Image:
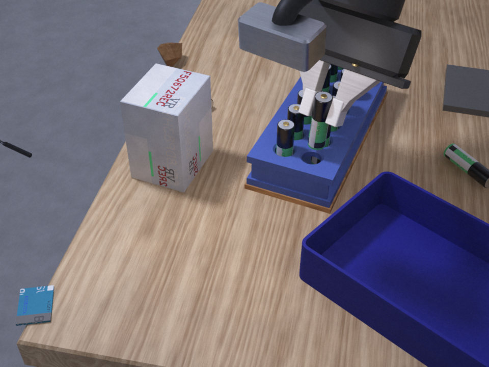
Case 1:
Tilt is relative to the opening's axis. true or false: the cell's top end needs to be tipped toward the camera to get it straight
false

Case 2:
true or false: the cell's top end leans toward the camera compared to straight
true

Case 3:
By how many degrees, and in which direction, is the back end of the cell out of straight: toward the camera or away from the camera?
3.5°, toward the camera

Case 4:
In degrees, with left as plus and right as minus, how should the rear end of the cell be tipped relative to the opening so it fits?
+2.5°

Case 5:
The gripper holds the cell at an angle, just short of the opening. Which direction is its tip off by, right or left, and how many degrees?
Left, 2.5 degrees

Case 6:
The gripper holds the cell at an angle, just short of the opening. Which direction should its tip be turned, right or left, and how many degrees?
Right, 2.5 degrees

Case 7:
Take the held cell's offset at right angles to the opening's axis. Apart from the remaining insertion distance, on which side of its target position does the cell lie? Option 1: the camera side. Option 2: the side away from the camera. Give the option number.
2

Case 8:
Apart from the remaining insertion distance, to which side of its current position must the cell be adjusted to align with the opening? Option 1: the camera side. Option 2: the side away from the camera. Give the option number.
1

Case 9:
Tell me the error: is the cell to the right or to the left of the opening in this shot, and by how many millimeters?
To the right, 2.8 millimeters
